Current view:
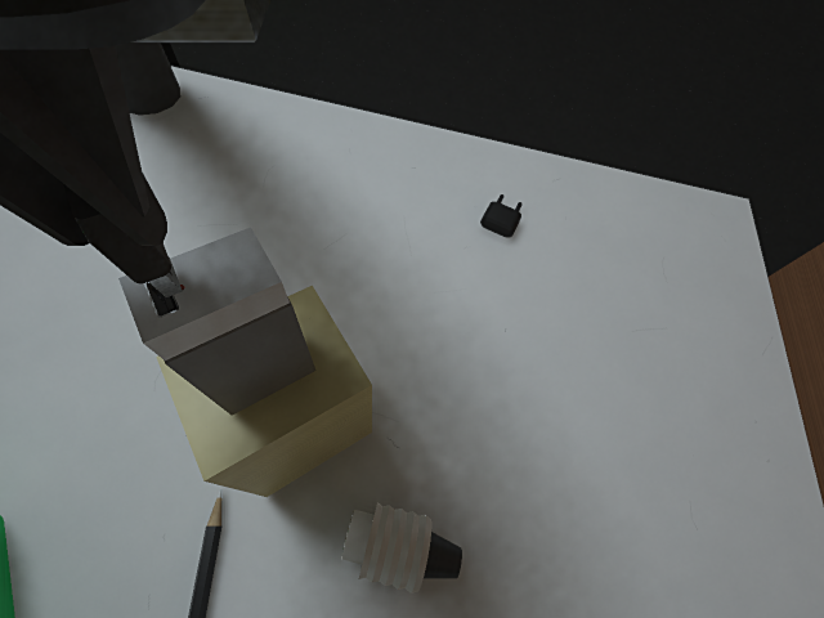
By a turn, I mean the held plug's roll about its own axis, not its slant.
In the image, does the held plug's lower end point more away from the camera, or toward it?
Away
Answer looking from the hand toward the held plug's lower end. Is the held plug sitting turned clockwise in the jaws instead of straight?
No
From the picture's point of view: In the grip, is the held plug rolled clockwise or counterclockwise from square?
Counterclockwise
